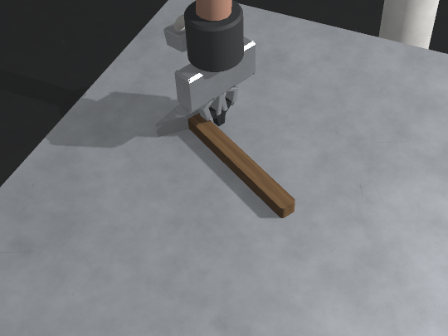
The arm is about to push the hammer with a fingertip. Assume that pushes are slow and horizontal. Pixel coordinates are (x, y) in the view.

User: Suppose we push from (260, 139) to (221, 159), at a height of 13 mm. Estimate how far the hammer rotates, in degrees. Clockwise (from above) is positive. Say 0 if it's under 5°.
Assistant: 21
